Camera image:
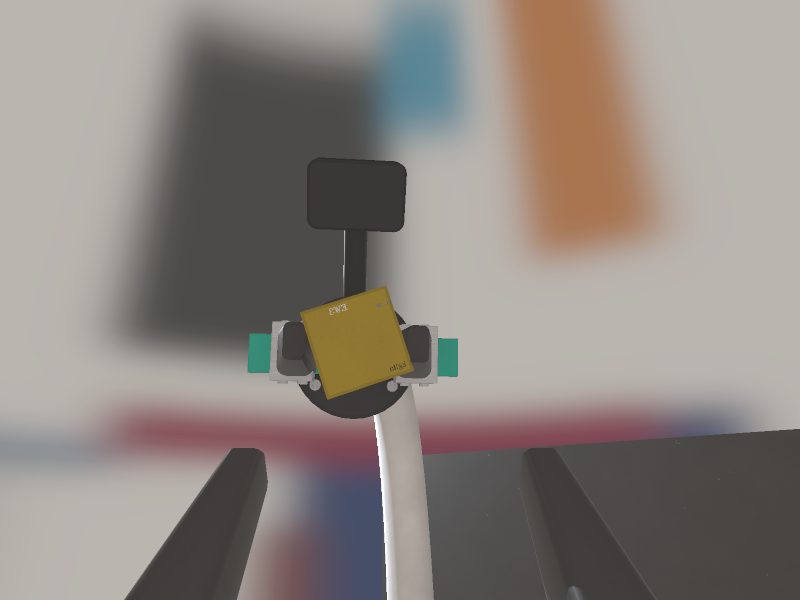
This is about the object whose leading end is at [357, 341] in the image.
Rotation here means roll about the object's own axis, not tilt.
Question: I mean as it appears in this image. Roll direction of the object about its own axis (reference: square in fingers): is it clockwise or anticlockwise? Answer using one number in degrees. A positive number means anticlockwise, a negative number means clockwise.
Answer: +20

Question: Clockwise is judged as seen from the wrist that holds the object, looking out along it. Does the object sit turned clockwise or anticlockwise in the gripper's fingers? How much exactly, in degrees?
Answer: clockwise, 20°

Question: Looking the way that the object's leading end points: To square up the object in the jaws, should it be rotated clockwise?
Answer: no
